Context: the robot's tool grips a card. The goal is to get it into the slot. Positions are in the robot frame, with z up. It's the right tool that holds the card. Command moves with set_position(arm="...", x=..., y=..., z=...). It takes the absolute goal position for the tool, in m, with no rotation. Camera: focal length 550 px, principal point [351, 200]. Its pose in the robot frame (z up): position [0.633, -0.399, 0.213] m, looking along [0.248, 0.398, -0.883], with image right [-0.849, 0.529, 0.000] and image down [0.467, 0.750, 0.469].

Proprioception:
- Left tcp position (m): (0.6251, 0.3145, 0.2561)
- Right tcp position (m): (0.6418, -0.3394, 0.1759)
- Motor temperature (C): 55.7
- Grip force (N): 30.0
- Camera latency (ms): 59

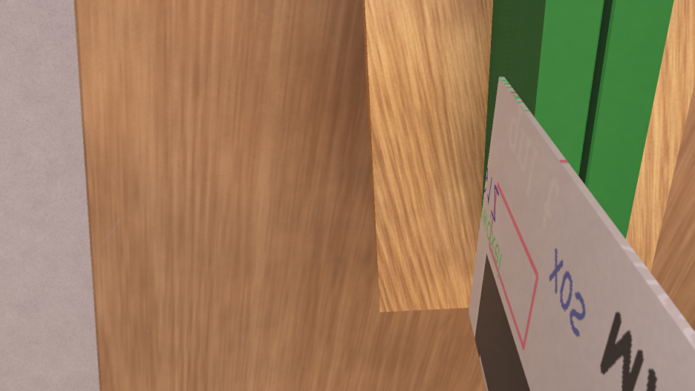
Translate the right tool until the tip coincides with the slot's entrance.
set_position(arm="right", x=0.6147, y=-0.3422, z=0.1682)
